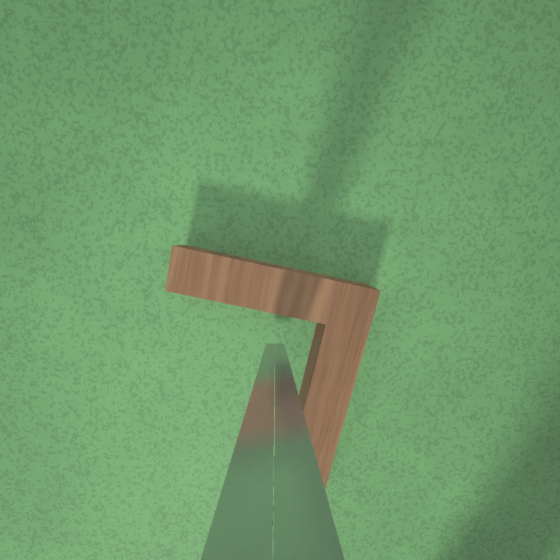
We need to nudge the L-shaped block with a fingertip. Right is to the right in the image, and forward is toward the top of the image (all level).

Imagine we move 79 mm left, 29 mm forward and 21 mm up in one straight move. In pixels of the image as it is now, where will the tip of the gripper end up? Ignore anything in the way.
(104, 306)

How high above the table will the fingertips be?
30 mm

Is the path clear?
Yes

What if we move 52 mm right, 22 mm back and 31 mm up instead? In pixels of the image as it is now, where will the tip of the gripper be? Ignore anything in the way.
(387, 416)
